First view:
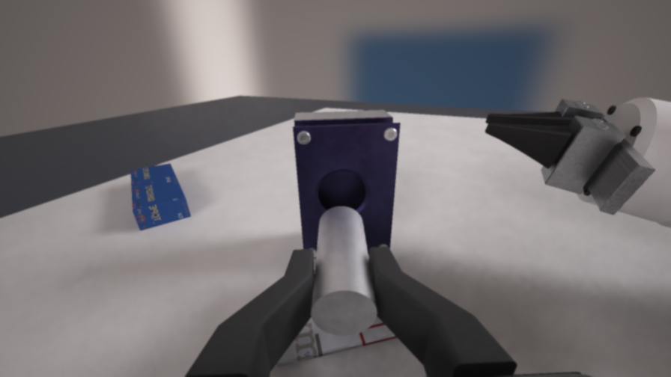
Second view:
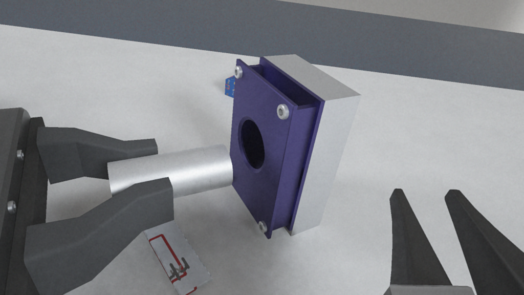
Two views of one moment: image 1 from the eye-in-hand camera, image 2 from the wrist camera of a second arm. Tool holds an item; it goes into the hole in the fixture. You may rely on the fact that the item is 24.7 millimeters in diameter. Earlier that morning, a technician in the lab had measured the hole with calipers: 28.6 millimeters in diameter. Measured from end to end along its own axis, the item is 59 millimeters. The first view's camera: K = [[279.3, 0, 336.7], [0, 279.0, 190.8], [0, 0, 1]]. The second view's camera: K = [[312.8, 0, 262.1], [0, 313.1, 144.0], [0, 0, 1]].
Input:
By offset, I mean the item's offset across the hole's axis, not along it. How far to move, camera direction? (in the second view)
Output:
9.7 mm toward the camera.
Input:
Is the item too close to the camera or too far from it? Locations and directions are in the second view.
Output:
Too far
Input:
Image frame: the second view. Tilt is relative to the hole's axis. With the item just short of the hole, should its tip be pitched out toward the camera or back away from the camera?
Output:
Back away from the camera
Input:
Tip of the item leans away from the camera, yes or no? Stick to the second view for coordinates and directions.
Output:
No
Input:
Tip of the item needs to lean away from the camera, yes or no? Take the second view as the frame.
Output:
Yes
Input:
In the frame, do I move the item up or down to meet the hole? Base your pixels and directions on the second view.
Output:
up
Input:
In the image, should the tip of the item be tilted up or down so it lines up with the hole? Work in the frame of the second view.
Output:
up
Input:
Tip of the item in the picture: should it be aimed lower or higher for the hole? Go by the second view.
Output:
higher
